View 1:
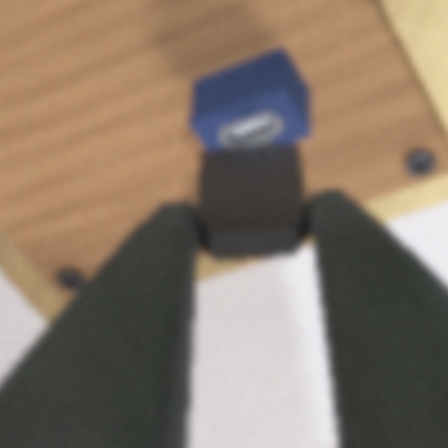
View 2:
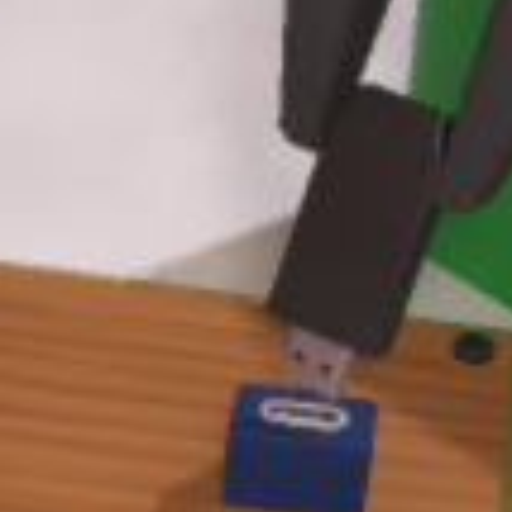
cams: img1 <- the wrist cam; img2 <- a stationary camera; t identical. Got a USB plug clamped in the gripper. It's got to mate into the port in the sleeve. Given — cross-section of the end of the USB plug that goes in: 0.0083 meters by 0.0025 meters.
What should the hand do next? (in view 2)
Swing the USB plug's tail end 13 degrees left and 17 degrees closer to the camera, pivoting on its leading end. Twist it 22 degrees counterclockwise, as seen from its tail end. Then slide it straight in.
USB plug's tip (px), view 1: (250, 146)
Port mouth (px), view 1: (250, 130)
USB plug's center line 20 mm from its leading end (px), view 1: (251, 196)
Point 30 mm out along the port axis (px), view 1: (243, 270)
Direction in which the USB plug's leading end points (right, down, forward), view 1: [0.05, -0.34, 0.94]
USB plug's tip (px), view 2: (307, 387)
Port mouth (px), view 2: (304, 414)
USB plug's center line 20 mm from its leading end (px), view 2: (362, 231)
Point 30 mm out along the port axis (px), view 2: (327, 196)
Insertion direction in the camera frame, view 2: [-0.11, 0.84, 0.52]
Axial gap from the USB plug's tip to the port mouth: 3.9 mm
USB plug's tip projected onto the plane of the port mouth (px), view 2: (305, 414)
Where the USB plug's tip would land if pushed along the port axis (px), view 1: (251, 130)
